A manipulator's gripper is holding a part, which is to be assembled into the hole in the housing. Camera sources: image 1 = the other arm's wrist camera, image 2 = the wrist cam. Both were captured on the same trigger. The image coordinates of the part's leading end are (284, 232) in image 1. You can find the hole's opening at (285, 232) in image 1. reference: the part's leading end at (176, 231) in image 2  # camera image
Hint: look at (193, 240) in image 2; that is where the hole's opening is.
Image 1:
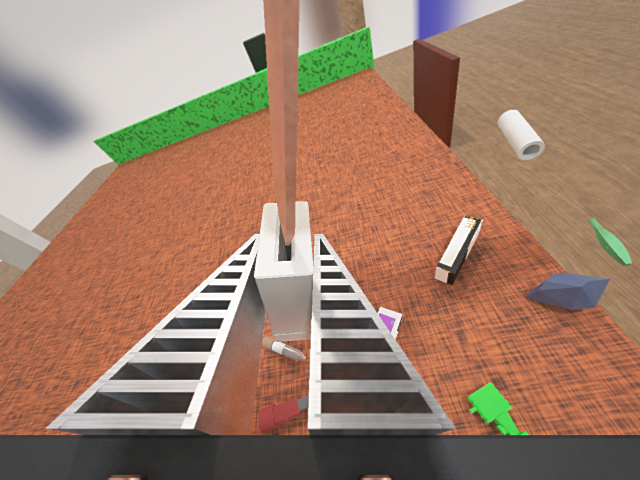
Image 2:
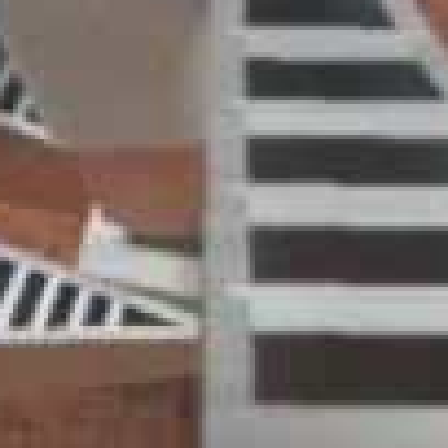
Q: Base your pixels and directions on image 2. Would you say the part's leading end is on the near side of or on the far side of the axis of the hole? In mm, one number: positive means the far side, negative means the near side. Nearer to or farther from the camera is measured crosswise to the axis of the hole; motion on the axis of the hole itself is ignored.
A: 0.5
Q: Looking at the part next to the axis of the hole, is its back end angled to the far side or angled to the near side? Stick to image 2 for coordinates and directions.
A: near side
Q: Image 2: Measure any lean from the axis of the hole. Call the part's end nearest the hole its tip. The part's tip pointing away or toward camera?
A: away
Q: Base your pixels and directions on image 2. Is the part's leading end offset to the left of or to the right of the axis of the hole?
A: left
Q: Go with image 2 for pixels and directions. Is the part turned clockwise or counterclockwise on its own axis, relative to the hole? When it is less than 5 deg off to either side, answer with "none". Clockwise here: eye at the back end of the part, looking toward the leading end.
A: counterclockwise
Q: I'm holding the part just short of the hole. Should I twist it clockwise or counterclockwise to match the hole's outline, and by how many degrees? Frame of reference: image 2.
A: Clockwise, 11.1 degrees.
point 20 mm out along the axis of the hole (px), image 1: (275, 166)
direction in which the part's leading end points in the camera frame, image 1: [-0.09, 0.68, 0.72]
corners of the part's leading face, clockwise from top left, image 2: (140, 228), (212, 227), (211, 234), (140, 235)
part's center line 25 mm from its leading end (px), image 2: (158, 167)
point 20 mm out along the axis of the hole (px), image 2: (191, 180)
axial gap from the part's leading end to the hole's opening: 2.4 mm
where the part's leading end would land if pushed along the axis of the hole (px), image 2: (176, 237)
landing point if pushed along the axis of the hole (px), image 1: (285, 238)
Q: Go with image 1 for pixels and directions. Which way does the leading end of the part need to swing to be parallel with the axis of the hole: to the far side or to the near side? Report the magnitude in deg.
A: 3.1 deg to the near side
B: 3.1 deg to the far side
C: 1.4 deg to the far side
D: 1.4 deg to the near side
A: A
